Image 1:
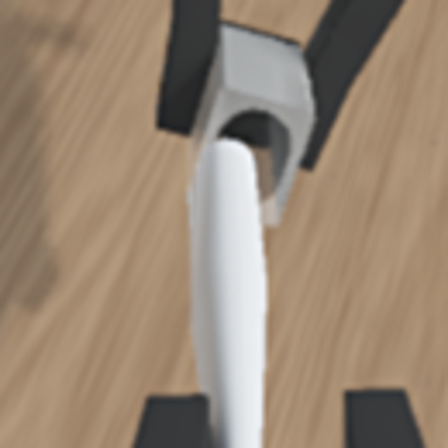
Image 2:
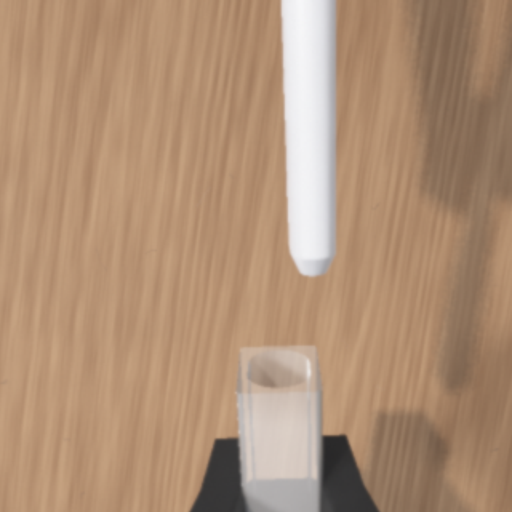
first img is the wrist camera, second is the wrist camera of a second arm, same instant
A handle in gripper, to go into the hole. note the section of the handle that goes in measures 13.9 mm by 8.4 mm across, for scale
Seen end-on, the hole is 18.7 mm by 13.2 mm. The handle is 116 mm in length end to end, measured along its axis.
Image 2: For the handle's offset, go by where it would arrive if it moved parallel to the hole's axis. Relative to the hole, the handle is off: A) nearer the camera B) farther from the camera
A
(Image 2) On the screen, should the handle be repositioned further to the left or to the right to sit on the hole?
It should be repositioned further to the left.
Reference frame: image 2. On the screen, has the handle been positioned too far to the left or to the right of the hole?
It has been positioned too far to the right.
